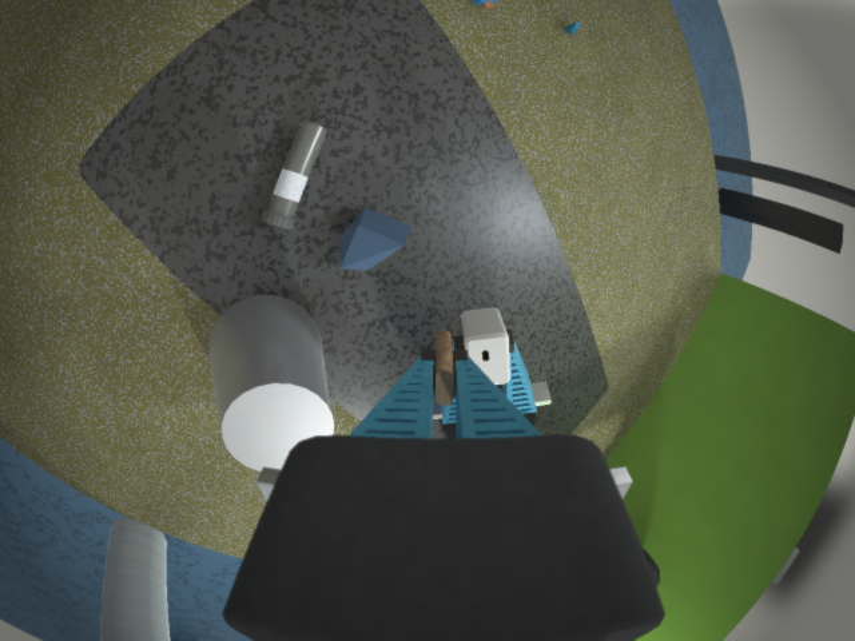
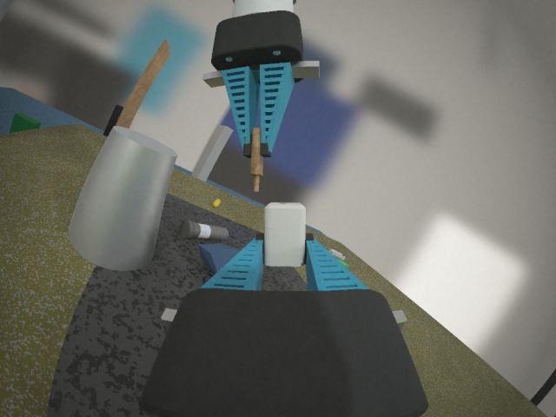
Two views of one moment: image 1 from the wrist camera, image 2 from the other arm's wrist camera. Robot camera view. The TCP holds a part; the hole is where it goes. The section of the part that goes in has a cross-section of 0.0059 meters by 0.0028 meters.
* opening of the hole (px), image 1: (485,355)
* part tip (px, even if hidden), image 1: (443,334)
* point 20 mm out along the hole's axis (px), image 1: (490,378)
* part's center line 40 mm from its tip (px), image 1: (444,382)
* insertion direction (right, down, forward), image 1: [0.04, -0.43, 0.90]
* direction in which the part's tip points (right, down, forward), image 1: [0.03, -0.38, 0.92]
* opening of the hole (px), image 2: (283,203)
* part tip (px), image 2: (256,191)
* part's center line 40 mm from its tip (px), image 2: (258,136)
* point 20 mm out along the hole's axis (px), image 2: (283,170)
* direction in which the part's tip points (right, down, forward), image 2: [-0.03, 1.00, 0.03]
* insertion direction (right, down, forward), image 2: [-0.01, 1.00, 0.07]
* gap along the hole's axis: 7 mm
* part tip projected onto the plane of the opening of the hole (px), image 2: (256,201)
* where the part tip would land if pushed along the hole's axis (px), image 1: (443,327)
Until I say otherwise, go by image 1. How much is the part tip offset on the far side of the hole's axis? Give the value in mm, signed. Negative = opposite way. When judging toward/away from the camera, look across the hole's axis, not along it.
-19
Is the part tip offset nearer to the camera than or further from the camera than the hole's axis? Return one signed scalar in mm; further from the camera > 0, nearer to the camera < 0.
-19
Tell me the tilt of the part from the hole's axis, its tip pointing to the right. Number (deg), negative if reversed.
-1
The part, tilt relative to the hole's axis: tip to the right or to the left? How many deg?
left, 1°
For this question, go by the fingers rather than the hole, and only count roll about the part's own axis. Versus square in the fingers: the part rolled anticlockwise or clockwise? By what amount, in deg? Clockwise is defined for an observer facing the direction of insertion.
Can't tell exactly from this view: somewhere between 20° clockwise and 12° anticlockwise. I'd look again from closer, or from another side.
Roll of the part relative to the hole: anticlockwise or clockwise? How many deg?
Can't tell exactly from this view: probably between 29° clockwise and 3° anticlockwise. I'd look again from closer, or from another side.
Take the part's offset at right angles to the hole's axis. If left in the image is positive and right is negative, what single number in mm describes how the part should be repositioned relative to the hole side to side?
-19 mm
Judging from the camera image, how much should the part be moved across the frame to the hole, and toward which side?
19 mm toward the right
